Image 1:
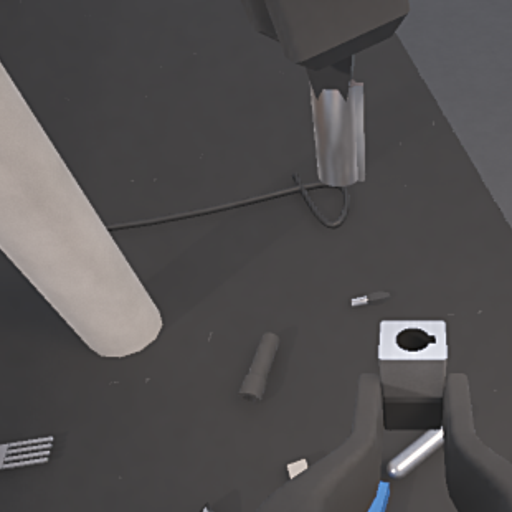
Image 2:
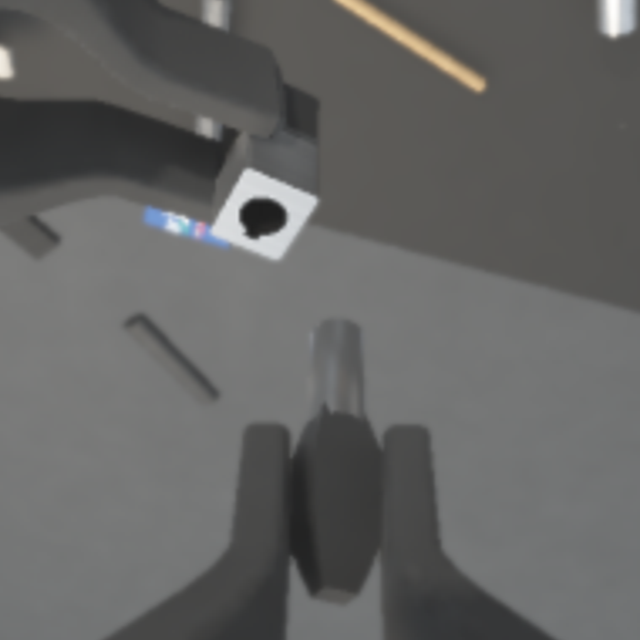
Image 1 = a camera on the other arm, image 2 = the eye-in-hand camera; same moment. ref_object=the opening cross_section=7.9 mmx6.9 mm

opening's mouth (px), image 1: (412, 339)
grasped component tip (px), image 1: (338, 178)
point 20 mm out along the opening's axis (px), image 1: (412, 249)
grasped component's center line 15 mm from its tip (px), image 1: (331, 65)
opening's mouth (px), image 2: (263, 216)
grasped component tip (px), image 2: (337, 334)
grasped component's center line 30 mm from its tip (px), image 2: (335, 569)
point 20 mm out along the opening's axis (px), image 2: (256, 322)
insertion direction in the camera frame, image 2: [0.00, -0.82, 0.57]
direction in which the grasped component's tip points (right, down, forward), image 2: [0.01, -0.85, 0.52]
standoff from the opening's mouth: 29 mm
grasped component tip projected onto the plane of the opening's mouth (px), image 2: (337, 171)
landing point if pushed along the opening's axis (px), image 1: (355, 321)

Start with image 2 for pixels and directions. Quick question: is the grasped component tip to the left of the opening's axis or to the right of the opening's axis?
right

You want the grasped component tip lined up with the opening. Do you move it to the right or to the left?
left

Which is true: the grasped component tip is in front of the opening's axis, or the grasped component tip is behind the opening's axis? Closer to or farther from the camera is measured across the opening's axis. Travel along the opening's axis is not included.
in front

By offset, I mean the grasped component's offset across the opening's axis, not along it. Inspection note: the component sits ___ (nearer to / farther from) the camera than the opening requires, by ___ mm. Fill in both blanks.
Nearer to, 8 mm

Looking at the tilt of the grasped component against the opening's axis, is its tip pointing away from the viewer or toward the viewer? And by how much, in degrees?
toward, 3°

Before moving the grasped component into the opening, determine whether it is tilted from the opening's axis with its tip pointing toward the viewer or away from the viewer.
toward

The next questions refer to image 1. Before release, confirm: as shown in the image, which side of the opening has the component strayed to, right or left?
Left

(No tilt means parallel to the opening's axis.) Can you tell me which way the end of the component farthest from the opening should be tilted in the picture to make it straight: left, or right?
Left

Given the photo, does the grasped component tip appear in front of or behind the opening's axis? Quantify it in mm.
behind, 6 mm

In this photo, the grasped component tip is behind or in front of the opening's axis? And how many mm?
behind, 6 mm
